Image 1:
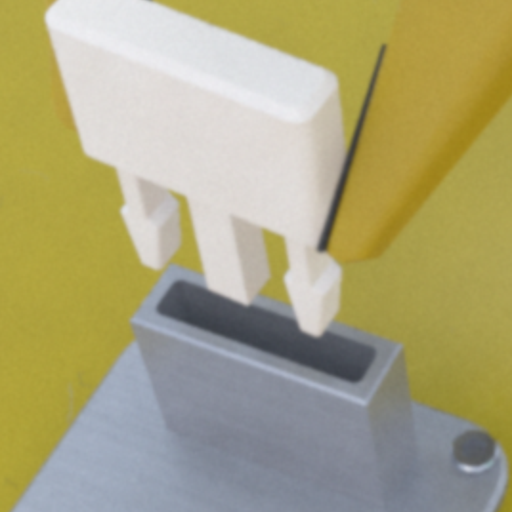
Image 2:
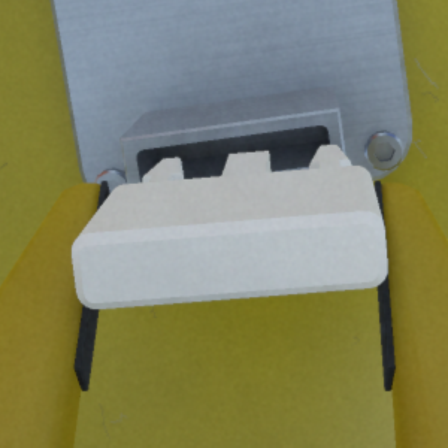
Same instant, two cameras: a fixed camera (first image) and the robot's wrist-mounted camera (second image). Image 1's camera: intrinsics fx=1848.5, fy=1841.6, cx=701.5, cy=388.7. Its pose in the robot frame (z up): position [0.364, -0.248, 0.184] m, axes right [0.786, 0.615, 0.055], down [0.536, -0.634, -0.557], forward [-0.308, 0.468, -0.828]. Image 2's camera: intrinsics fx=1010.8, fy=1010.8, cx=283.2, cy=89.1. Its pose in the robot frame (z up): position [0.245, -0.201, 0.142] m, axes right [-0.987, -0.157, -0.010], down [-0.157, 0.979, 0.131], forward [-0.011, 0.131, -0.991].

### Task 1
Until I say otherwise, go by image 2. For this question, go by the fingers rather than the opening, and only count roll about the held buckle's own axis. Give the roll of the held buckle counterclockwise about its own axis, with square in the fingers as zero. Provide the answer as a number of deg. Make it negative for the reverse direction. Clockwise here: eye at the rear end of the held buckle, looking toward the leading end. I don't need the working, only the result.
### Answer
5
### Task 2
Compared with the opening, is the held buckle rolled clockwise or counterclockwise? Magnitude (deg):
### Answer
3° clockwise
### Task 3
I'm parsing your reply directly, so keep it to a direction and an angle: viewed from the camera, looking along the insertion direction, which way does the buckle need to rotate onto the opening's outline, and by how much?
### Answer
counterclockwise 3°
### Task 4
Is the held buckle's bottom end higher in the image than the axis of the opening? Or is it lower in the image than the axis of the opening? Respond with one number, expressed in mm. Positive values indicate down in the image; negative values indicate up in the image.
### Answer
0.3
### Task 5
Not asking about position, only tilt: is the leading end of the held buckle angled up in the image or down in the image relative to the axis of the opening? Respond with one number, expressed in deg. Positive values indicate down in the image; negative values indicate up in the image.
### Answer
-1
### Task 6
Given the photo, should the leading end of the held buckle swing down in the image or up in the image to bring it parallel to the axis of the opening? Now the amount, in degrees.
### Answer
1° down
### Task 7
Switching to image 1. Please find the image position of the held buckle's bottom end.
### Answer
(240, 285)
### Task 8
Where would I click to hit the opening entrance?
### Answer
(265, 330)
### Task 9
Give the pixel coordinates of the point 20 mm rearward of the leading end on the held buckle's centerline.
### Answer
(216, 174)
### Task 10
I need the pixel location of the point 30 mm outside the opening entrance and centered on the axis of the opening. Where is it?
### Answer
(227, 170)
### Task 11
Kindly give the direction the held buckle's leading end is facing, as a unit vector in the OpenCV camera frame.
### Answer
[-0.08, 0.57, 0.82]
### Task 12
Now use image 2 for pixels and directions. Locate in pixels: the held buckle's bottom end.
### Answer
(251, 169)
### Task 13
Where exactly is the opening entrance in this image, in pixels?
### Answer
(234, 157)
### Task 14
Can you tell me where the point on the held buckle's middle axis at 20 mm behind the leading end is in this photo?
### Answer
(241, 208)
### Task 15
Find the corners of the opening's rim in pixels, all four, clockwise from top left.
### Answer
(135, 150), (327, 124), (332, 163), (141, 189)
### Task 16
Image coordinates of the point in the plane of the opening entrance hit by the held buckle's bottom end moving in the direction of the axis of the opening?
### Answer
(253, 158)
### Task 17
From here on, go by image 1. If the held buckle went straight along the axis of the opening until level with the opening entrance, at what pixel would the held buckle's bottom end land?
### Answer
(248, 319)
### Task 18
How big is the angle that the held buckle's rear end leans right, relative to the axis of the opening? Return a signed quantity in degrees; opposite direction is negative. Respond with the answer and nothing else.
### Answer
1
